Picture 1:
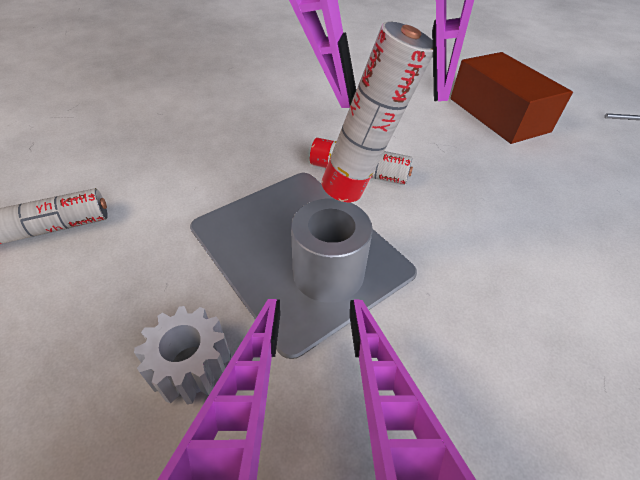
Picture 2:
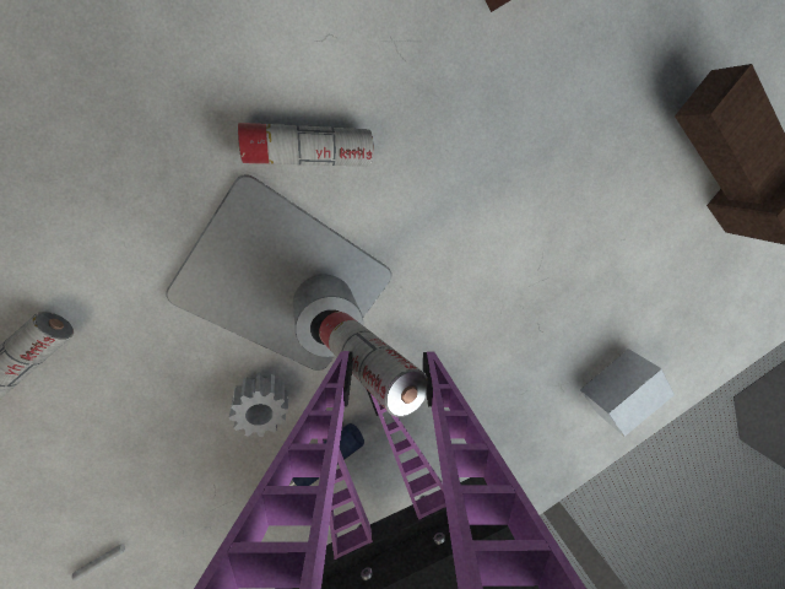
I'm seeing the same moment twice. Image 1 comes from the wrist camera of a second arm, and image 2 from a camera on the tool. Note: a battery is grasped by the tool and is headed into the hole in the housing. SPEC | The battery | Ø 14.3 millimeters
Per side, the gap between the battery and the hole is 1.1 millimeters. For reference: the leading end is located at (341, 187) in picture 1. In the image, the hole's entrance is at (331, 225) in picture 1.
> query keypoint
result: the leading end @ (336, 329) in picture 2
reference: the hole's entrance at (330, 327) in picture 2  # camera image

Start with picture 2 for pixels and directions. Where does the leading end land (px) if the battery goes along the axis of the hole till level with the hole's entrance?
(332, 315)
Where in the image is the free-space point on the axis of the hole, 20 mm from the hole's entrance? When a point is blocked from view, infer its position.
(336, 352)
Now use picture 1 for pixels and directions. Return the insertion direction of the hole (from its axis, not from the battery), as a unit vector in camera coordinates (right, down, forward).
[-0.02, 0.67, 0.74]
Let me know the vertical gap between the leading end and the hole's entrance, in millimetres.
12.6 mm
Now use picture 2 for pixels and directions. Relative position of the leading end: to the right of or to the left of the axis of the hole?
Right
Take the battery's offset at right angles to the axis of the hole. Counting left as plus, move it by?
2.3 mm
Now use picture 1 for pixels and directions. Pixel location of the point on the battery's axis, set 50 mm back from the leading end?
(409, 34)
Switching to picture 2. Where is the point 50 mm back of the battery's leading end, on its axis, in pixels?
(408, 393)
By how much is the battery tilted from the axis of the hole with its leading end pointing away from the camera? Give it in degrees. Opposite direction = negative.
1
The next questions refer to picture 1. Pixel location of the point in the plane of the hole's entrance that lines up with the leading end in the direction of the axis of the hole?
(339, 215)
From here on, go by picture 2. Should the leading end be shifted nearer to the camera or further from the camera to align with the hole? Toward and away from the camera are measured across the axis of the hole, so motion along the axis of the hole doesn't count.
Further
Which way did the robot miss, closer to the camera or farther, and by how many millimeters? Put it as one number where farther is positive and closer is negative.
-5.2 mm
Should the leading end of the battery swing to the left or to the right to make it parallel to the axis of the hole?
Right
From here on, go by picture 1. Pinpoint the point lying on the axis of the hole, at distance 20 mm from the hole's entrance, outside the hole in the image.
(334, 179)
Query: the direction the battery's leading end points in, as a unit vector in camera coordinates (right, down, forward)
[-0.29, 0.64, 0.71]
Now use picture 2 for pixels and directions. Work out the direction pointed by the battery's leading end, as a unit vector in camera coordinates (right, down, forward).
[-0.51, -0.27, 0.82]
